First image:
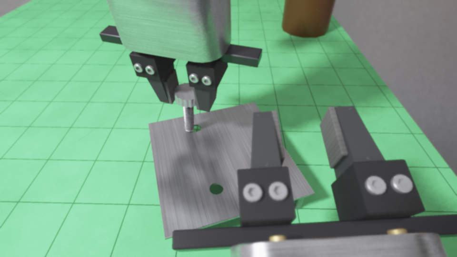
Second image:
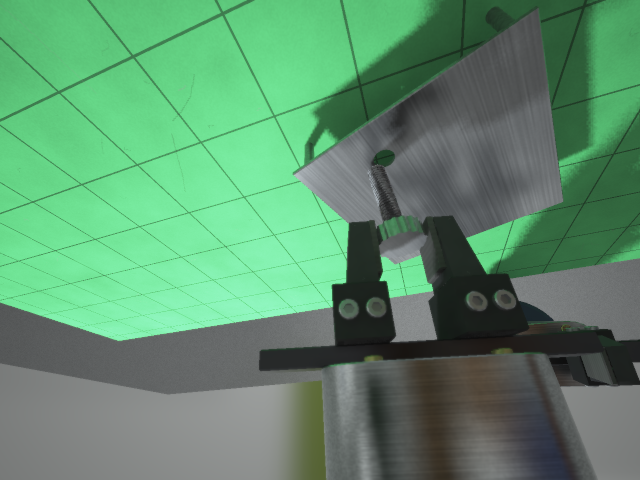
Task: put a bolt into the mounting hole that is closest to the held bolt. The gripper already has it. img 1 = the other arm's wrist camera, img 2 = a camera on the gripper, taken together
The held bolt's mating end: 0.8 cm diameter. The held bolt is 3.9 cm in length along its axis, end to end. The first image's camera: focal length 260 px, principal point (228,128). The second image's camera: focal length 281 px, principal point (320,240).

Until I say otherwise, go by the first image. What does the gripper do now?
Tilt the bolt's back end 3 degrees left and 7 degrees away from the camera, pivoting on its leading end. Move the bolt 5.1 mm right and 2.0 mm away from the camera. Then slide it straight in.
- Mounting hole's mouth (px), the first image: (195,128)
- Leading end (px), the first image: (189,128)
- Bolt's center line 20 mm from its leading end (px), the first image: (188,110)
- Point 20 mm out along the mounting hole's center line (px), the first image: (193,109)
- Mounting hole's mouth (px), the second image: (384,158)
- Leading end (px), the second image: (376,170)
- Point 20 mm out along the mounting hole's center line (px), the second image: (392,190)
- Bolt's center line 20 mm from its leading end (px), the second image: (387,205)
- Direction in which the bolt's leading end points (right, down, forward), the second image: [-0.14, -0.84, 0.53]
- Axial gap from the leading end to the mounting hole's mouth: 2.8 mm
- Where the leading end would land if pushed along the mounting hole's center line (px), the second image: (375,166)
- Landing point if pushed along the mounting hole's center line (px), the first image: (189,130)
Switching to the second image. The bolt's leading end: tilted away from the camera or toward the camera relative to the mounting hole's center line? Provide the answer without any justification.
Toward
